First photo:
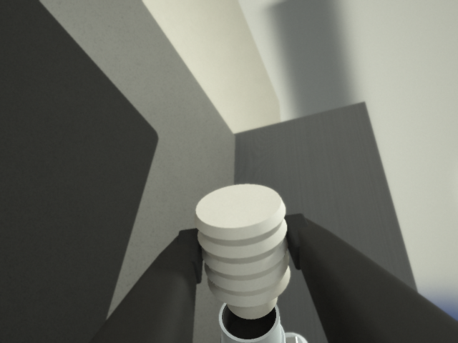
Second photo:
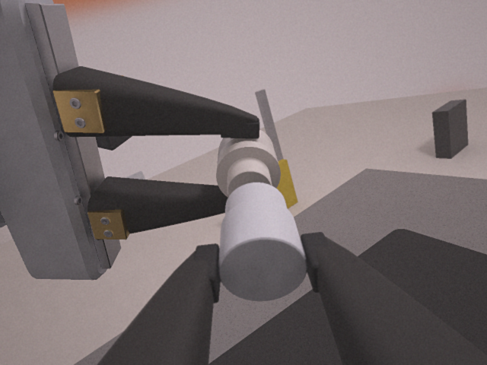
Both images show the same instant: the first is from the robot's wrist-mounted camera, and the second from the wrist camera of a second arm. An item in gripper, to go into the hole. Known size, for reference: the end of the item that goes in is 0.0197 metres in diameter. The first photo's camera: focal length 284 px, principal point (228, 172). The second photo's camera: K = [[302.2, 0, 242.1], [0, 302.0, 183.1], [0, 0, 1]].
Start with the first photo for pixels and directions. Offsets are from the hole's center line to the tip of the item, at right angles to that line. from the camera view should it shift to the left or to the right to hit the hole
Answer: to the left
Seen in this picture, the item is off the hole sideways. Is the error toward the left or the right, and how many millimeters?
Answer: Toward the right, 2.1 mm
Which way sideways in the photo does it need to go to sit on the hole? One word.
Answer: left
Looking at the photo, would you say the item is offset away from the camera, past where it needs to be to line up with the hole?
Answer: No
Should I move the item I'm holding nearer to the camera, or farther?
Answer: I should move it farther.
